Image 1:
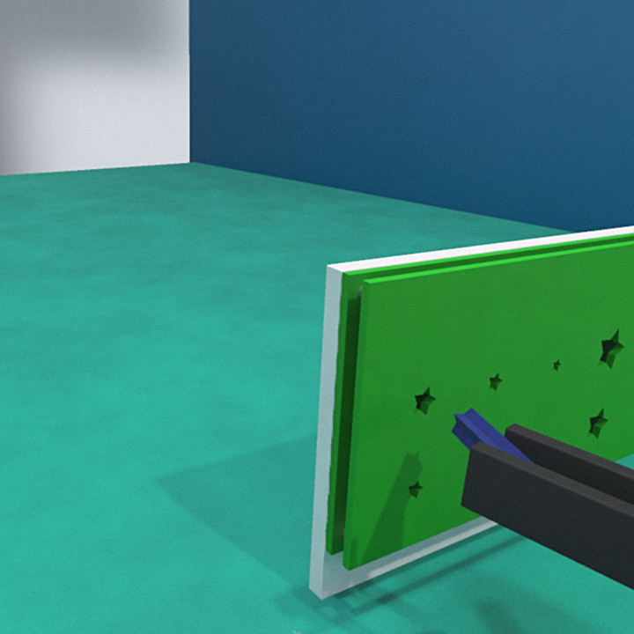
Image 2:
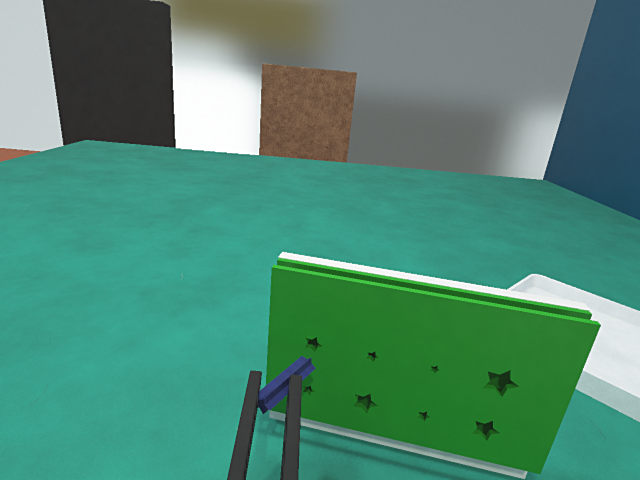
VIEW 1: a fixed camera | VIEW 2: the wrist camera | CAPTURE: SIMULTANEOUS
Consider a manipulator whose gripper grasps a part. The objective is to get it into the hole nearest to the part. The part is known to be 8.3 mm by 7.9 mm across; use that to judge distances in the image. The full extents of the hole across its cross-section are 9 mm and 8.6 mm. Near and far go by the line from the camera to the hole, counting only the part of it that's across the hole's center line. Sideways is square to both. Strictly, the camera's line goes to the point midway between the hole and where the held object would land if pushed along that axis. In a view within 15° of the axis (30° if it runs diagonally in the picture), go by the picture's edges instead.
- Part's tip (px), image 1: (463, 421)
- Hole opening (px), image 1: (424, 402)
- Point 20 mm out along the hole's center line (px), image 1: (477, 431)
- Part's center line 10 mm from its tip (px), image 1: (481, 437)
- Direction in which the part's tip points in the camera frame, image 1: [-0.25, -0.29, 0.92]
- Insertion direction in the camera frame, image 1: [-0.57, -0.28, 0.77]
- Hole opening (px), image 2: (312, 344)
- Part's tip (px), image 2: (308, 363)
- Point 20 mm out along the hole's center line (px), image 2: (302, 371)
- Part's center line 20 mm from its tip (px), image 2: (280, 387)
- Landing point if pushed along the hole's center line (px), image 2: (315, 344)
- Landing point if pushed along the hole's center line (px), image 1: (426, 401)

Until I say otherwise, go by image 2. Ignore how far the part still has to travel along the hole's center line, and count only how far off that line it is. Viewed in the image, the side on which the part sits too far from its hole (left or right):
Right

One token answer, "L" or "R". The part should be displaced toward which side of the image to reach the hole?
L

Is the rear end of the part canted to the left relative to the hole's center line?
Yes

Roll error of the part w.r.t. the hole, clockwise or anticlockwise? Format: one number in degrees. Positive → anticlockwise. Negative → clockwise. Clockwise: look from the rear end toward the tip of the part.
-3
